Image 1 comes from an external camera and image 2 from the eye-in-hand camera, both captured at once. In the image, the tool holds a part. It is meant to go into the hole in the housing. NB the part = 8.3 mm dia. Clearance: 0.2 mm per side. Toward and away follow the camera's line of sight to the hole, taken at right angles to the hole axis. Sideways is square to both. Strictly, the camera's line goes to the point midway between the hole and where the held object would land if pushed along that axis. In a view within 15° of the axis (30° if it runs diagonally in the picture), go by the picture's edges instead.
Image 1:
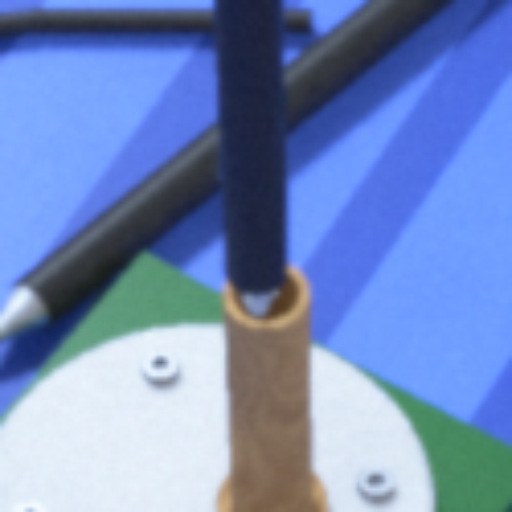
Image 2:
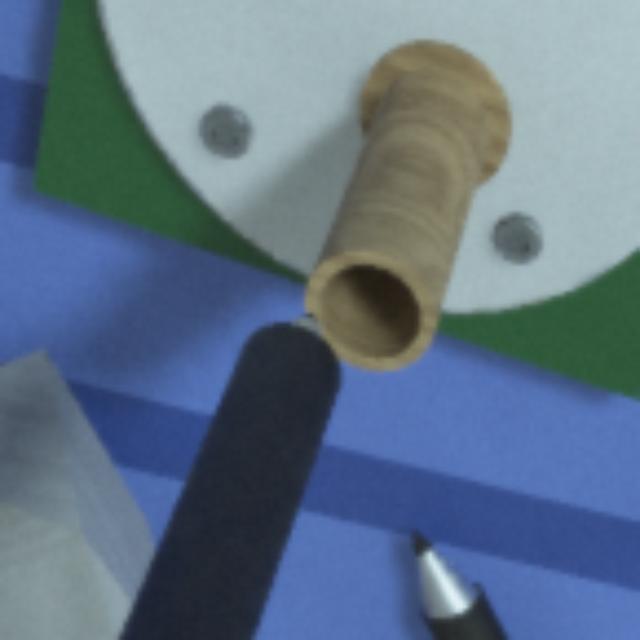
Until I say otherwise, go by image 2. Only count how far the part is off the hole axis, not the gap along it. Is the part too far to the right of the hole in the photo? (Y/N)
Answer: N
